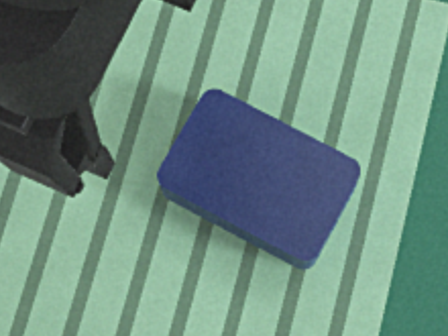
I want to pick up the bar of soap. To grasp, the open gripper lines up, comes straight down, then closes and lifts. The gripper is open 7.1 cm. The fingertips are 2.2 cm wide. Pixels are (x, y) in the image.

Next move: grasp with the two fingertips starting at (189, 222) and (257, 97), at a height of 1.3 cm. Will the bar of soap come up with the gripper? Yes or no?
Yes
